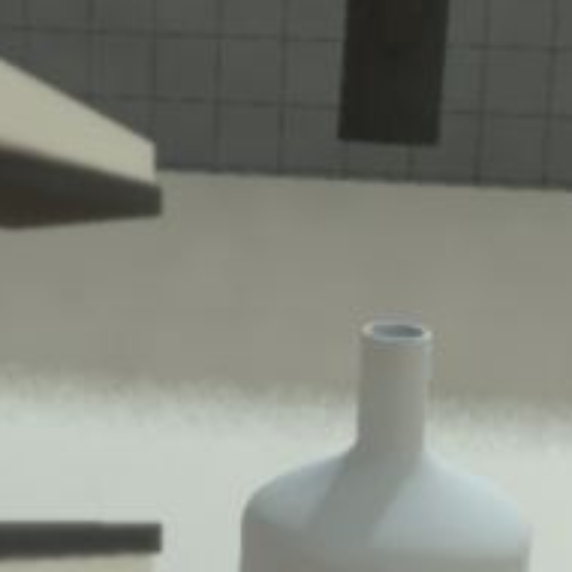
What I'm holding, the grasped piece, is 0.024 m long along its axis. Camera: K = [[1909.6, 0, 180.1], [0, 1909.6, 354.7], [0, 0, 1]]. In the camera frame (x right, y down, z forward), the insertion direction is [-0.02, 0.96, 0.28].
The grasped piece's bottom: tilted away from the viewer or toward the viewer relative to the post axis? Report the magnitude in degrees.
toward, 8°
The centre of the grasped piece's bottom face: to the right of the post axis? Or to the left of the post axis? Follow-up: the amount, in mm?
left, 2.9 mm
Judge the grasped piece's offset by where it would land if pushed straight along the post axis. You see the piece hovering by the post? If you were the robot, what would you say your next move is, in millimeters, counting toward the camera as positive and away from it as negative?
+12.6 mm
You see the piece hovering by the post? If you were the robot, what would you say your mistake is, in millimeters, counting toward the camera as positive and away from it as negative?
-12.6 mm
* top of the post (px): (396, 331)
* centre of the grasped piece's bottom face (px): (387, 142)
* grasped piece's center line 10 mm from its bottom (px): (392, 79)
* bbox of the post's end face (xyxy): [361, 322, 430, 340]
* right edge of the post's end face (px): (430, 332)
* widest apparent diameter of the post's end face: 69 px
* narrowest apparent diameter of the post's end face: 18 px
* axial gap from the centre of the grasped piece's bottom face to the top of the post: 27.4 mm
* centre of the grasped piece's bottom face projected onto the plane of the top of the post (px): (378, 309)
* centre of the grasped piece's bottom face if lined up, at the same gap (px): (405, 158)
